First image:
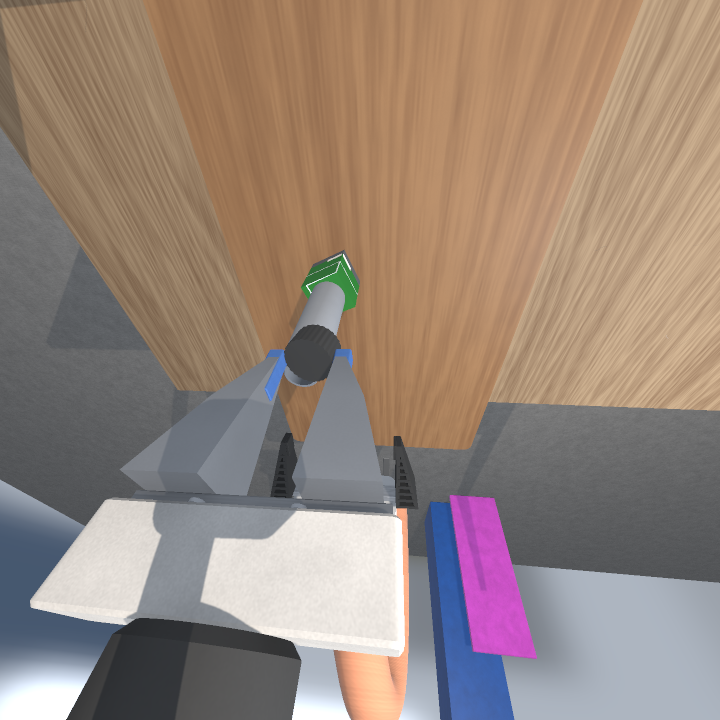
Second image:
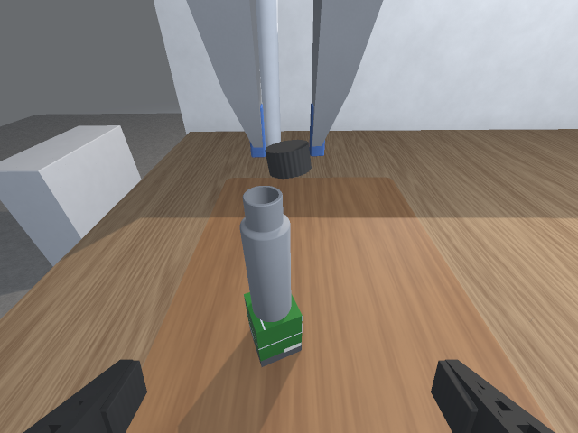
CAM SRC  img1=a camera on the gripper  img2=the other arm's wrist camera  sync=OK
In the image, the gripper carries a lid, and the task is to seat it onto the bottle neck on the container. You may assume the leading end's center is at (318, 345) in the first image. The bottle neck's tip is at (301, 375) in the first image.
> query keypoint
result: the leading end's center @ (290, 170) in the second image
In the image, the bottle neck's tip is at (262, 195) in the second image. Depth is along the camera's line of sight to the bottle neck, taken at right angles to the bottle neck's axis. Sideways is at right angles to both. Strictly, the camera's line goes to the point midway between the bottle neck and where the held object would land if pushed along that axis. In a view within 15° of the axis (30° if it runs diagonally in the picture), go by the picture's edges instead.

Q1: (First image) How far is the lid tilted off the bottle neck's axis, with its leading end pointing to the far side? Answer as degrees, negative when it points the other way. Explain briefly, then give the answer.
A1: If it were straight, the lid would be seen about 40° from end-on
It's seen about 39° from end-on
Its rear end leans 40 - 39 = 1° to the near side, so its leading end points to the far side
Answer: 1
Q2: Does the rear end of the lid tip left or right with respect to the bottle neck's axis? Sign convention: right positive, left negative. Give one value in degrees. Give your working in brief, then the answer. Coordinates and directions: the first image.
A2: Leading end at (318, 345)
10 mm back along its center line: (312, 354)
If it were straight, that would be at (315, 356)
The difference has a component of 3.0 px left
At about 1.77 px/mm, that's 3.0 / 1.77 = 1.7 mm
Its rear end leans asin(1.7 / 10) = 10° that way, so its leading end points right
Answer: -10
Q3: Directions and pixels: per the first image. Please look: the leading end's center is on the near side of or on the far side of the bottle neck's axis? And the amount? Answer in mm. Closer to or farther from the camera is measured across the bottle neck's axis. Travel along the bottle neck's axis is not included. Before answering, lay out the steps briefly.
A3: The first image: leading end at (318, 345), bottle neck at (301, 375)
The second image: leading end at (290, 170), bottle neck at (262, 195)
Let g be the gap along the axis, d the offset away from the first image's camera, and s the offset to the right in the first image
s ≈ 4.5 mm
In the first image it looks -19.8 mm out along the axis: 0.73 g + 0.68 d - 0.01 s = -19.8
In the second image it looks 15.2 mm out along the axis: 0.86 g - 0.44 d - 0.27 s = 15.2
Solving: g = 2.7 mm, d = -32.0 mm
Answer: Near side, 32.0 mm
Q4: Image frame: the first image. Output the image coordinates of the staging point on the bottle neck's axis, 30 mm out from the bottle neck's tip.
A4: (288, 410)
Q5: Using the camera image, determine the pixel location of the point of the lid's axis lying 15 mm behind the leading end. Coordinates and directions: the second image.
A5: (286, 148)
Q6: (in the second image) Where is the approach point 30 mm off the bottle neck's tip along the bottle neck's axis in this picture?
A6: (258, 146)
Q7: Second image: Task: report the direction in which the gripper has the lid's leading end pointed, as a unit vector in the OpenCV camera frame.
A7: [0.15, 0.85, 0.50]
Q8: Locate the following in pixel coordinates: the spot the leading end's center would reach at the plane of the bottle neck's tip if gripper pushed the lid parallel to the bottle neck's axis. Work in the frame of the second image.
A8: (290, 173)
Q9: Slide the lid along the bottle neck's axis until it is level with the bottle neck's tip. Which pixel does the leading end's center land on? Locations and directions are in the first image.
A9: (319, 343)
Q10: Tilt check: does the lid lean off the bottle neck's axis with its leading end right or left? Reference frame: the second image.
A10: Right
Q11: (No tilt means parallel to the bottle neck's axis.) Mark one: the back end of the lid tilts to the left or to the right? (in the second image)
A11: left
